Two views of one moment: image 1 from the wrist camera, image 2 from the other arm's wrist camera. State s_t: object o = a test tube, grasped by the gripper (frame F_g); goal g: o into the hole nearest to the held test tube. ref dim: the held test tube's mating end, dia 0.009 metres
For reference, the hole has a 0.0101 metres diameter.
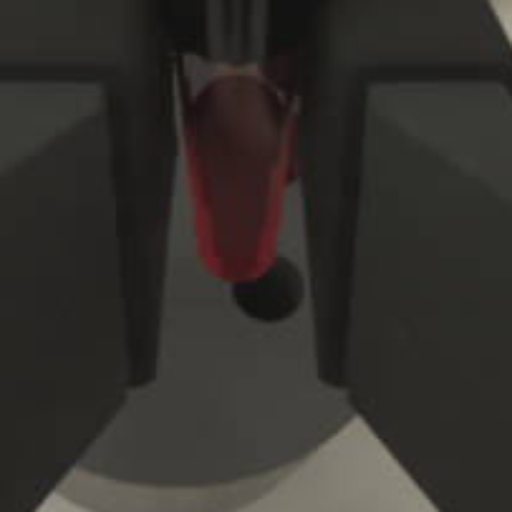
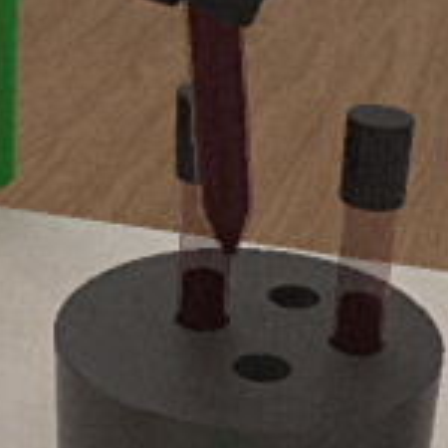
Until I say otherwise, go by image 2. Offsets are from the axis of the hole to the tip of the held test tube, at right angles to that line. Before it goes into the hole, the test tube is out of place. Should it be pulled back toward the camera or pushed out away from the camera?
Pulled back

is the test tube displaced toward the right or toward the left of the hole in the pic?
toward the left

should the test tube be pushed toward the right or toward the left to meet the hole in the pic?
toward the right

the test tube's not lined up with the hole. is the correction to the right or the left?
to the right

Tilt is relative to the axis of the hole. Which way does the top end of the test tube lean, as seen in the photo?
Left

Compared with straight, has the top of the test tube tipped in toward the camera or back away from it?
It has tipped 3 degrees back away from the camera.

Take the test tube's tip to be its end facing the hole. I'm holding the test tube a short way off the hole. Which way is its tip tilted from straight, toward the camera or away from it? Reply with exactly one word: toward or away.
toward
